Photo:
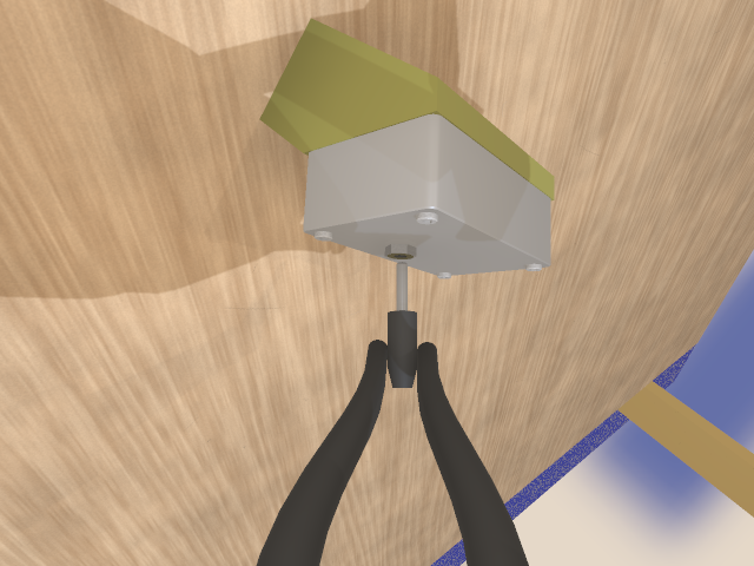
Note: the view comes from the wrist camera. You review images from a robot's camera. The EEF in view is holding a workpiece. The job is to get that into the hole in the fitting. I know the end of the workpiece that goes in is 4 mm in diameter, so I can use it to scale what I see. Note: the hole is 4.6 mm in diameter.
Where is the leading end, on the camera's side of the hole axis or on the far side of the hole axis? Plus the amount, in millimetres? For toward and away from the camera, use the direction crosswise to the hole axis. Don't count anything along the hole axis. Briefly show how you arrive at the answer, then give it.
Leading end at [402, 262], hole at [400, 256]
Gap along the axis ≈ 0.4 mm
Pushed straight in, it lands at [402, 261]
Its miss has a component of 5.4 px away from the camera
Scale that way ≈ 0.61 px/mm
Offset = 5.4 / 0.61 = 8.9 mm
Answer: 8.9 mm to the far side
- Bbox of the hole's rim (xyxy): [393, 254, 407, 257]
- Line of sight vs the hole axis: 77 degrees
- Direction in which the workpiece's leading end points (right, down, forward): [0.01, -0.98, 0.20]
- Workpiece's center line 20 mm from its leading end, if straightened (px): [399, 318]
